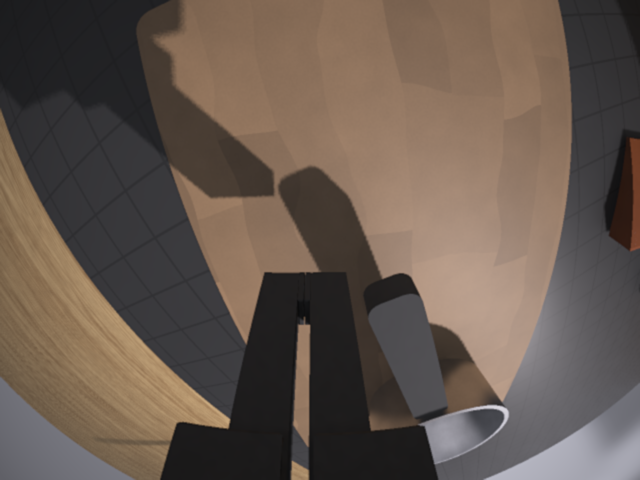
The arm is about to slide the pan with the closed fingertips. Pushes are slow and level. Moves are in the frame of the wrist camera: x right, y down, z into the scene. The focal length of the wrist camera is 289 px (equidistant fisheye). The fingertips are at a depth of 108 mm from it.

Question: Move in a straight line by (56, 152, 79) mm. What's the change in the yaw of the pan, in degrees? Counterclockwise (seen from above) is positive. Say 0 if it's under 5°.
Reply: 41
